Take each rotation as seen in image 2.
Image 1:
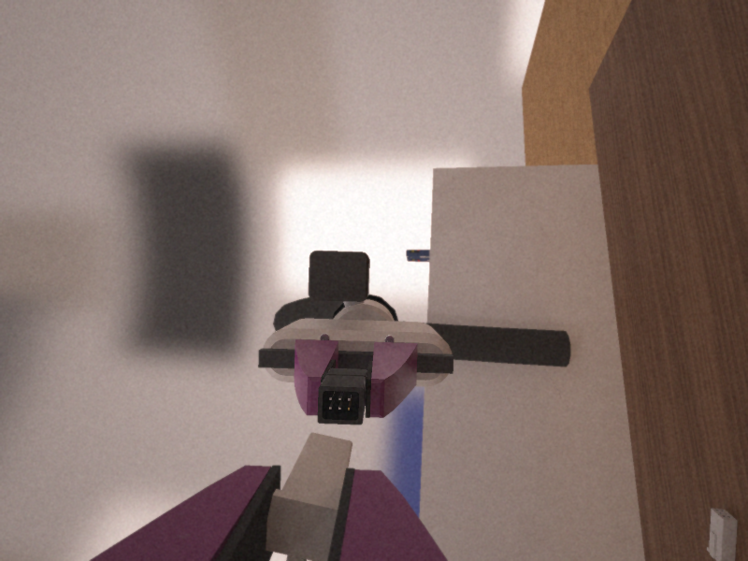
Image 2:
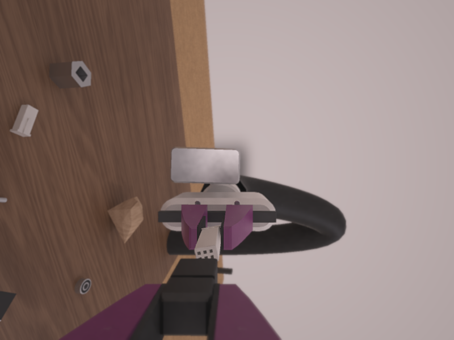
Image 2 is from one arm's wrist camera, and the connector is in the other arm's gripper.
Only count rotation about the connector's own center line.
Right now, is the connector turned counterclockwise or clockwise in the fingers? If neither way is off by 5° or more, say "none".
Counterclockwise
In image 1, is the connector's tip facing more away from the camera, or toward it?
Away
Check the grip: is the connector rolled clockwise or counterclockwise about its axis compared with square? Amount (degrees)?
11° counterclockwise
